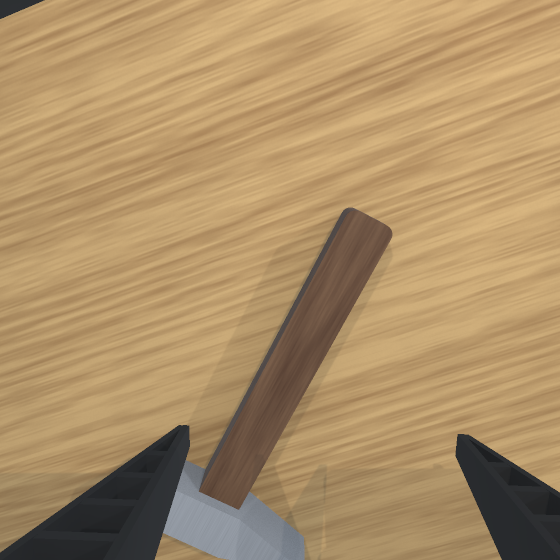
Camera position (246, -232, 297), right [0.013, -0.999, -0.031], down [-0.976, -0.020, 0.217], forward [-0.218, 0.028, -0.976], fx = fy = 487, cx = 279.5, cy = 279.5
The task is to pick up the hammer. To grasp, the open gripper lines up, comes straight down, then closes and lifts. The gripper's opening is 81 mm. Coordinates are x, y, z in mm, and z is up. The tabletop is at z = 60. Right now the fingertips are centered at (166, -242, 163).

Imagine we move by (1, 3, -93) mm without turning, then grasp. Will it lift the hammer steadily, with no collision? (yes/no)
no

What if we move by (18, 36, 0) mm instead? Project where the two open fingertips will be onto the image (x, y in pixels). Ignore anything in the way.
(68, 378) and (338, 386)

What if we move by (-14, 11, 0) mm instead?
(154, 474) and (414, 484)

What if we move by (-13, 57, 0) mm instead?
(11, 468) and (267, 477)
